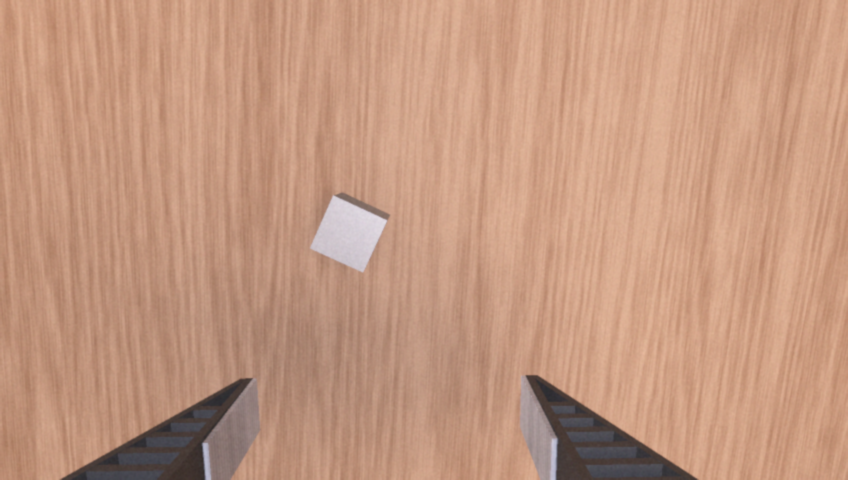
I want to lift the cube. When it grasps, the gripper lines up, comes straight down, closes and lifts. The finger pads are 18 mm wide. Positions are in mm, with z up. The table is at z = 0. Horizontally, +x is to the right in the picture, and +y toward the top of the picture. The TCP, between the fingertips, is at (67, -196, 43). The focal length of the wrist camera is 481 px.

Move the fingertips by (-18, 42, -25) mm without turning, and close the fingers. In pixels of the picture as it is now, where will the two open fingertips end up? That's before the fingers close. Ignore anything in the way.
(225, 260) and (459, 258)

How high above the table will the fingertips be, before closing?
18 mm

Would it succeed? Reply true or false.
true

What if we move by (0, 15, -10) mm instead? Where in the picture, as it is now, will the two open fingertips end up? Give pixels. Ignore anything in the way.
(266, 346) and (515, 344)

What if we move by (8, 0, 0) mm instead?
(282, 404) and (544, 401)
